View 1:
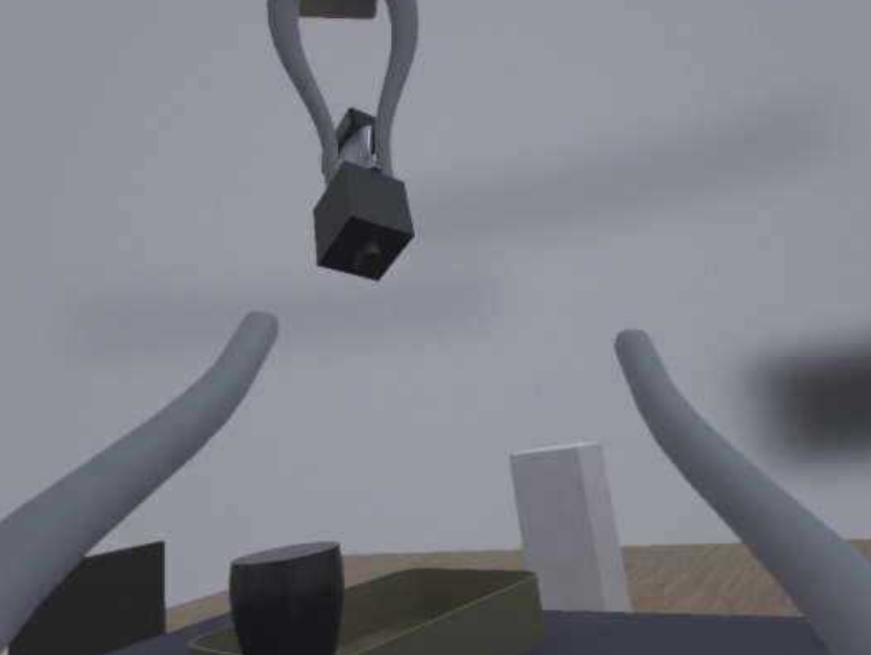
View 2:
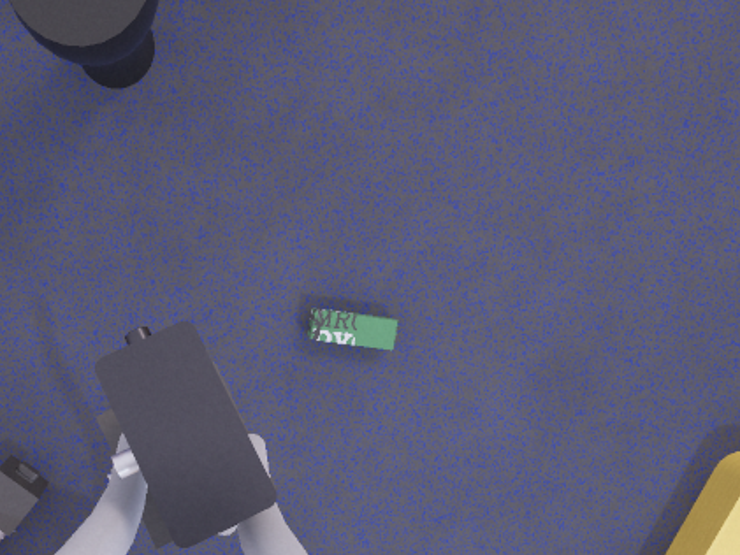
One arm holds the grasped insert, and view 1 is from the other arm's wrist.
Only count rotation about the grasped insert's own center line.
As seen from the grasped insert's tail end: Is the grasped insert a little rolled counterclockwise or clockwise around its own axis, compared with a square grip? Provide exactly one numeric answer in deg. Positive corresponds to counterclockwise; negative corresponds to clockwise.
28
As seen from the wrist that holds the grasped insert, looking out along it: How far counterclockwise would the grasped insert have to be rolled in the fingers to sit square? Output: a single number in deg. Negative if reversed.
-28
